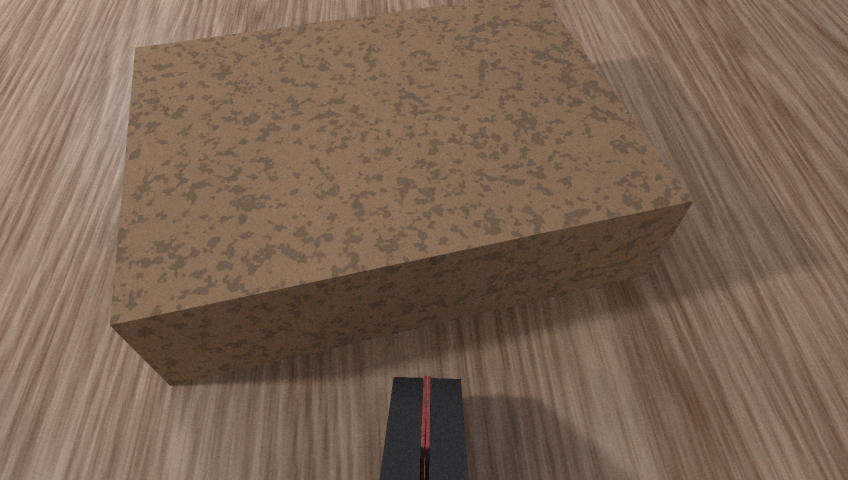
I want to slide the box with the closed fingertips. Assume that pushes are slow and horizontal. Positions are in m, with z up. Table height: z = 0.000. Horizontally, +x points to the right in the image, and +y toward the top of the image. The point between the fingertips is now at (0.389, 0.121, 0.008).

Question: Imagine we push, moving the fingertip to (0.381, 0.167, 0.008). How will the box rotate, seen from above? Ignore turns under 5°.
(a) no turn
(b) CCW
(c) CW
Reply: a

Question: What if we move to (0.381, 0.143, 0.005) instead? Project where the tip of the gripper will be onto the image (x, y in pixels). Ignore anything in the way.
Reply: (399, 329)
